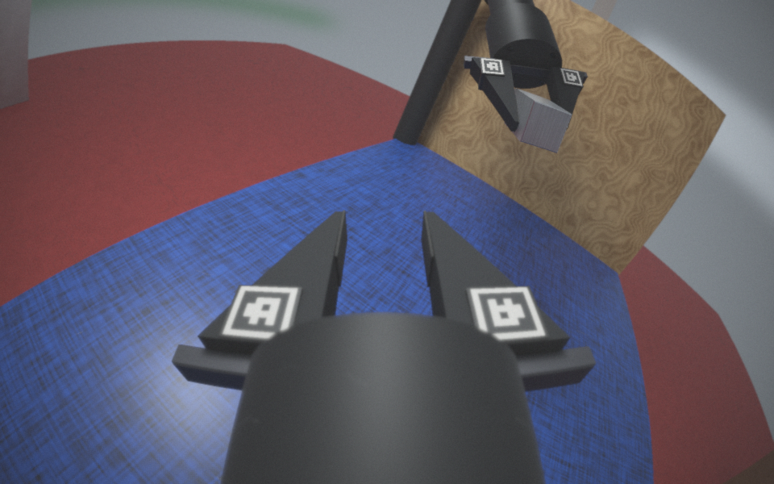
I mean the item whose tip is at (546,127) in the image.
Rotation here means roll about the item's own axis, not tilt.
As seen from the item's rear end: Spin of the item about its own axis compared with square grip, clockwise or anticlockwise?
Anticlockwise
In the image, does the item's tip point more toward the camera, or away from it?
Toward
